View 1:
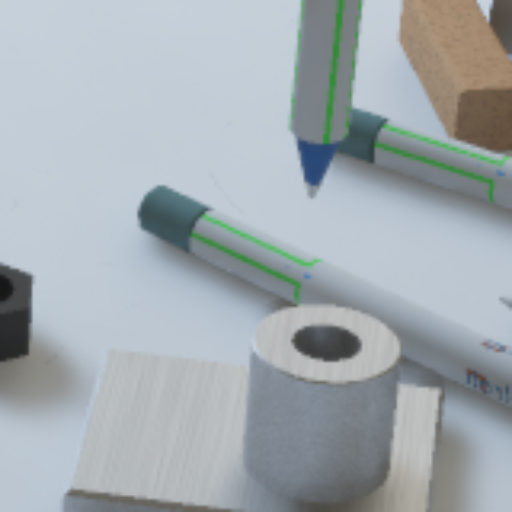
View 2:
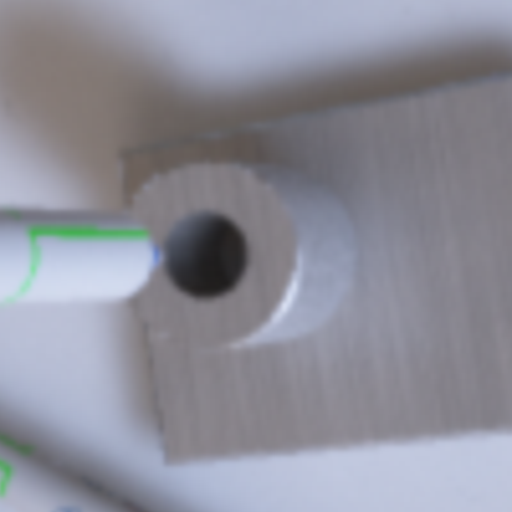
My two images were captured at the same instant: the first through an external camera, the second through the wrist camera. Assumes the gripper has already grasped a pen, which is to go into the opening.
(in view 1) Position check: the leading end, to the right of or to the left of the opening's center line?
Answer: left

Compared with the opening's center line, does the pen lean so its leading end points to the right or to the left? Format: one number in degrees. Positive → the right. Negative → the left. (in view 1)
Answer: -0.8

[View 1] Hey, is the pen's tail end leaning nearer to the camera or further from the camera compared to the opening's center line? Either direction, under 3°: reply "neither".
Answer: neither

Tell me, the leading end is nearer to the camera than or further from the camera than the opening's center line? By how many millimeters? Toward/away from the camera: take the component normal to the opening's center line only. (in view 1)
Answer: 1 mm further
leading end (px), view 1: (311, 197)
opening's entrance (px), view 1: (326, 342)
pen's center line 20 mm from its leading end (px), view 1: (323, 86)
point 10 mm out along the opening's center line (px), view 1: (331, 289)
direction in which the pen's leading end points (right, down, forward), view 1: [-0.02, 0.87, 0.49]
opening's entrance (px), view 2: (205, 255)
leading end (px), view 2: (158, 255)
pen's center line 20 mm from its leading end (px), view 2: (81, 255)
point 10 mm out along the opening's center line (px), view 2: (174, 256)
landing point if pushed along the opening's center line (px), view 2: (239, 252)
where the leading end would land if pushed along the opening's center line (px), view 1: (299, 338)
